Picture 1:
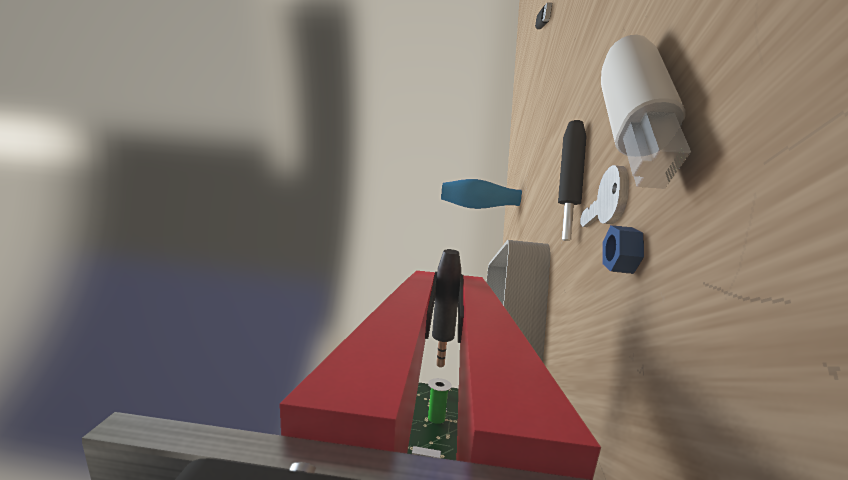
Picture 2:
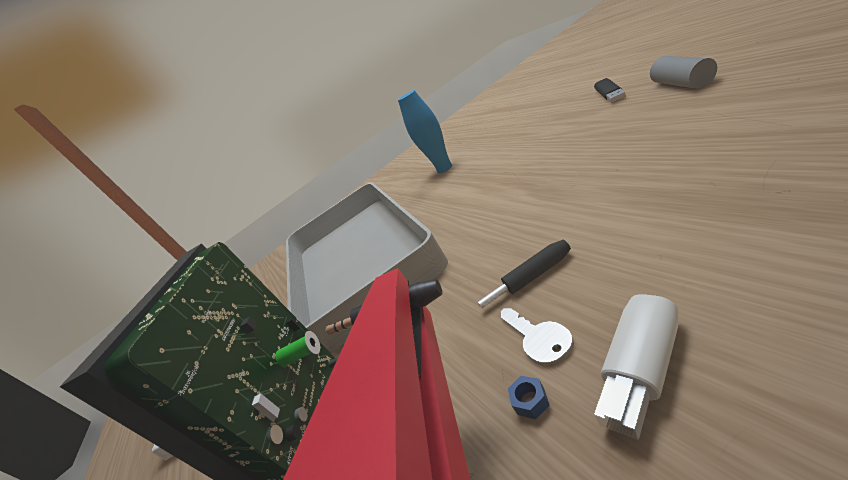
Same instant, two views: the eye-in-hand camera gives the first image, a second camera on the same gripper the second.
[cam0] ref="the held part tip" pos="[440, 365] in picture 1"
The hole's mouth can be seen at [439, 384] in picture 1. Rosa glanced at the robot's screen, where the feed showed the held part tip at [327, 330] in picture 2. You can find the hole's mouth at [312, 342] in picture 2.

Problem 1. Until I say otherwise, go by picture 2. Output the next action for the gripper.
Tilt the held part's tail end 5 degrees toward the top of the picture and 8 degrees away from the viewer, pivoting on its tip. Move the held part 0.12 cm toward the bottom of the picture and 0.07 cm toward the viewer. Then slide it straight in.
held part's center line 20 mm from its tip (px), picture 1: [444, 322]
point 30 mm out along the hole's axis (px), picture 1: [446, 313]
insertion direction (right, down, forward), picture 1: [-0.09, 0.99, 0.12]
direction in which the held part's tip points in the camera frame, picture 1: [-0.07, 0.96, 0.28]
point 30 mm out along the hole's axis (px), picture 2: [377, 308]
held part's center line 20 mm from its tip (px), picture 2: [370, 314]
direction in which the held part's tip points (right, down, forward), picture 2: [-0.88, 0.39, 0.26]
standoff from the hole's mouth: 0.73 cm
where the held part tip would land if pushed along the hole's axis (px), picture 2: [312, 339]
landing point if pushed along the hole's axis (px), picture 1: [438, 382]
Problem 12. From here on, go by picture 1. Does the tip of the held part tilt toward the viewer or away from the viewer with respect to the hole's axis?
away
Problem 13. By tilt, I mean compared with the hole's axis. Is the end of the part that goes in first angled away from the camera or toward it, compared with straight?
away
